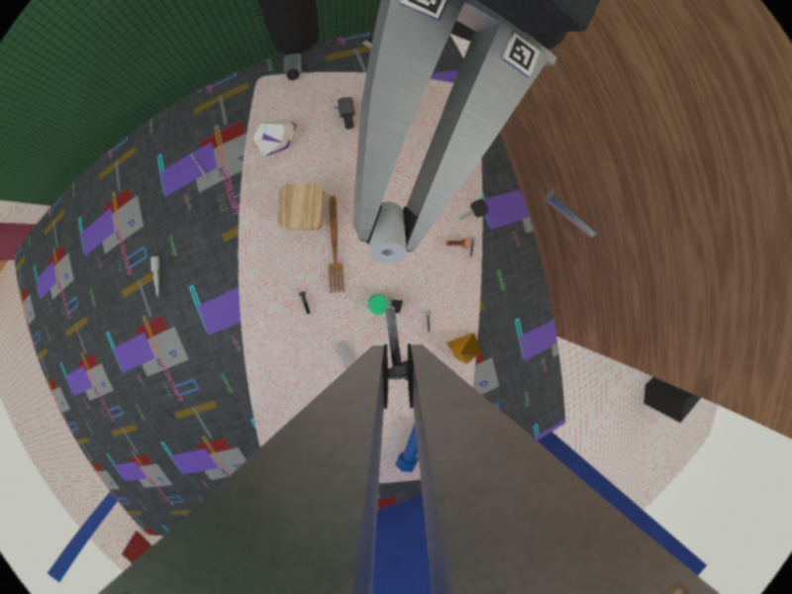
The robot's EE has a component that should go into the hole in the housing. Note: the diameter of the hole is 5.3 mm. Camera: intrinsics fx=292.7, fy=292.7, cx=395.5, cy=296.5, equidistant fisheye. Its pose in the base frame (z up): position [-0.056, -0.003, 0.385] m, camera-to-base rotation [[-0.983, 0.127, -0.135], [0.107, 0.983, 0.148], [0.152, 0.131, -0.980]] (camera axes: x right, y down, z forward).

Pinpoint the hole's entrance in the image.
(387, 254)
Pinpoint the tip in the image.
(389, 308)
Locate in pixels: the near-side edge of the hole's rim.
(387, 250)
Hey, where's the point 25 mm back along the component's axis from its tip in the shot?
(397, 369)
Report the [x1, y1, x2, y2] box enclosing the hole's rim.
[381, 250, 394, 257]
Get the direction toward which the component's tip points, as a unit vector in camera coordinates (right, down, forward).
[-0.12, -0.90, 0.43]
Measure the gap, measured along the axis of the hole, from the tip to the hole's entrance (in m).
0.0247 m
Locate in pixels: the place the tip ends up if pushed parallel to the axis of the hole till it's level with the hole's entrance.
(387, 256)
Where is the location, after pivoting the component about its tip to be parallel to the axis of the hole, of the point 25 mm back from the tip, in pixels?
(392, 370)
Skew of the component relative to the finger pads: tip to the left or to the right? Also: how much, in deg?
Left, 6 deg
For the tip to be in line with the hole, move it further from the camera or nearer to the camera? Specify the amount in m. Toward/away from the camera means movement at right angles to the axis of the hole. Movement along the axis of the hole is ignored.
Nearer, 0.0018 m
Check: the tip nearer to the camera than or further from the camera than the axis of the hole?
Further
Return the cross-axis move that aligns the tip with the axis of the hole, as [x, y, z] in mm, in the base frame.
[0.0, -1.0, 1.5]
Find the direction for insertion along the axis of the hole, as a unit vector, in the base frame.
[-0.12, -0.83, -0.55]
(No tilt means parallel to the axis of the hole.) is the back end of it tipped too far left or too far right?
right
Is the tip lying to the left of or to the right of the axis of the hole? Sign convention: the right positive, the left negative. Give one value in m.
-0.0002
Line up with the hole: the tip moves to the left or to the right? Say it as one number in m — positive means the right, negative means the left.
0.0002
